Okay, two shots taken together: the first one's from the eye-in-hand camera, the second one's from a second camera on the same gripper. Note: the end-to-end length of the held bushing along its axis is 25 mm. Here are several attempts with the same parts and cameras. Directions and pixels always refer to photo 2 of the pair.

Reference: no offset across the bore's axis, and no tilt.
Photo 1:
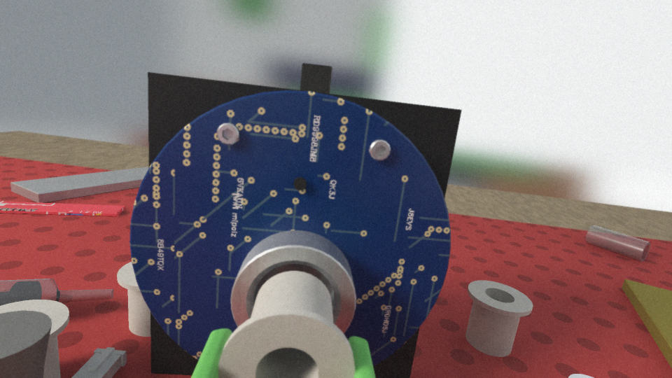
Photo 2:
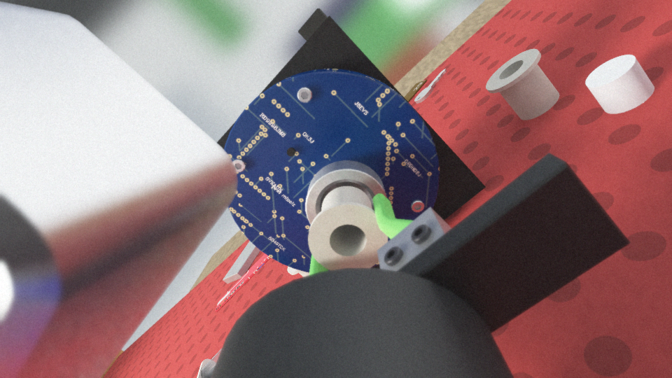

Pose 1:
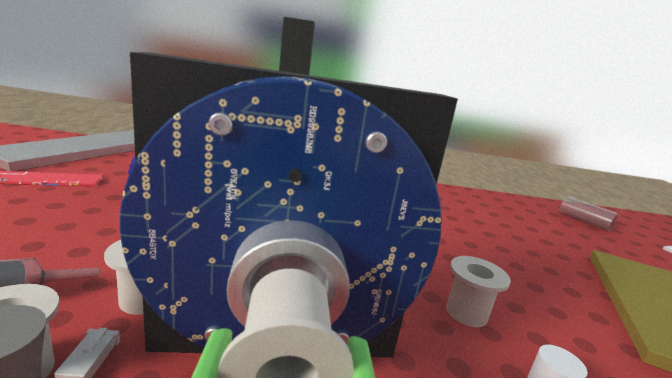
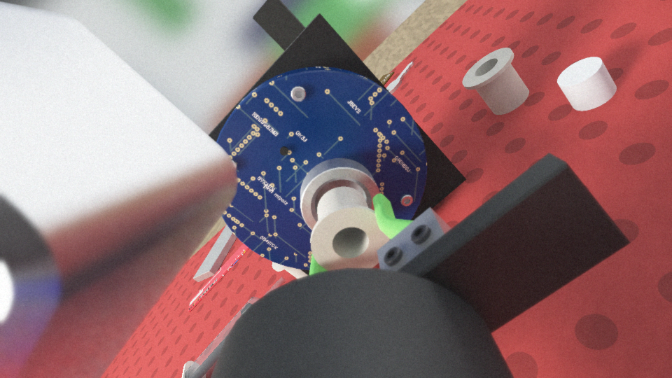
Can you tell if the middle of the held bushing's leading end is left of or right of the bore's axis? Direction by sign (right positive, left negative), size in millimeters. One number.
-0.1
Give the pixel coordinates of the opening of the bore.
(341, 205)
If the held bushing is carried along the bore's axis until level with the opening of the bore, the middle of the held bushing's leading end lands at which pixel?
(341, 205)
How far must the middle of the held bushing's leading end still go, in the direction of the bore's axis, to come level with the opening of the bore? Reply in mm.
3.7 mm
